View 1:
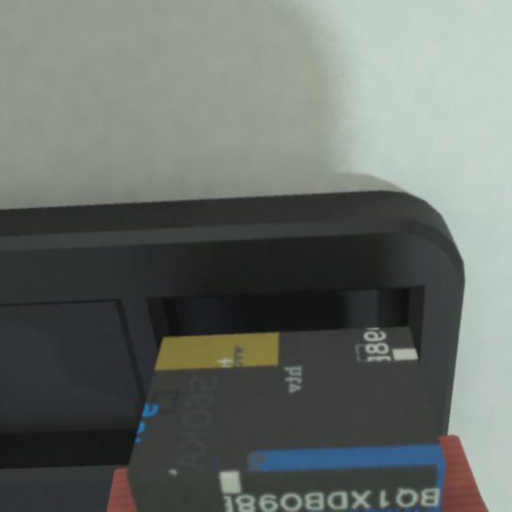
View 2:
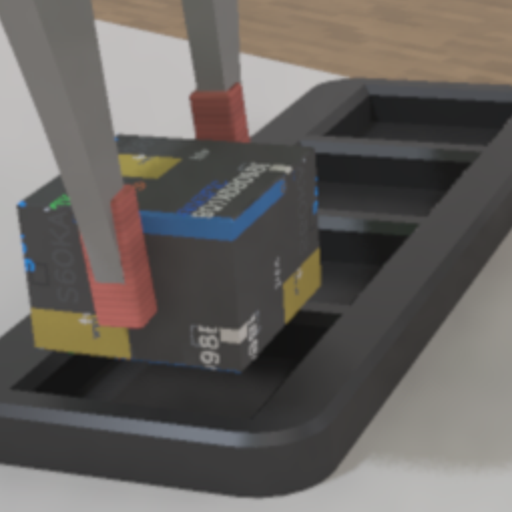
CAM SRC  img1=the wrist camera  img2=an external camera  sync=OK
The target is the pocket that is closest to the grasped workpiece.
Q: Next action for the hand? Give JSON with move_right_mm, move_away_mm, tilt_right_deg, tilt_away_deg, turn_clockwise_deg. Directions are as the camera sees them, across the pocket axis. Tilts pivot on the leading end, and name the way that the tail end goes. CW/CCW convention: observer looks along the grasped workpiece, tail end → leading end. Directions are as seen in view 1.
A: {"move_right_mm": 0.0, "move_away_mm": 0.8, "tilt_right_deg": 0, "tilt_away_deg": 0, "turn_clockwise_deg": 0}

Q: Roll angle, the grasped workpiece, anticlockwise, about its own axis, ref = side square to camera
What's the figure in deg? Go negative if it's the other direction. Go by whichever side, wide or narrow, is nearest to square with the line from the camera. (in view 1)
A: 2.9
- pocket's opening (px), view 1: (292, 392)
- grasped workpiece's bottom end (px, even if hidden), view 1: (292, 416)
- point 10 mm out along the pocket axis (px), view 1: (292, 437)
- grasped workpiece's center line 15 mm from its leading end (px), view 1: (292, 494)
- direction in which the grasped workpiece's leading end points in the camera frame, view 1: [0.00, -0.52, 0.86]
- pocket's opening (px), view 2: (181, 350)
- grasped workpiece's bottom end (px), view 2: (182, 317)
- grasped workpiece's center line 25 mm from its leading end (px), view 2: (170, 177)
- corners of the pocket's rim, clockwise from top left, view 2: (24, 385), (126, 296), (329, 316), (245, 412)
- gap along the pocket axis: 6.2 mm
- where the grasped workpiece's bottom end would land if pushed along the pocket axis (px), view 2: (185, 350)
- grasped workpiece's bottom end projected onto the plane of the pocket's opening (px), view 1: (292, 389)

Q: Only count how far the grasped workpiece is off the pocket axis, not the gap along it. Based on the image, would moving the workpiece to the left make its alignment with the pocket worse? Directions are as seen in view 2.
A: No
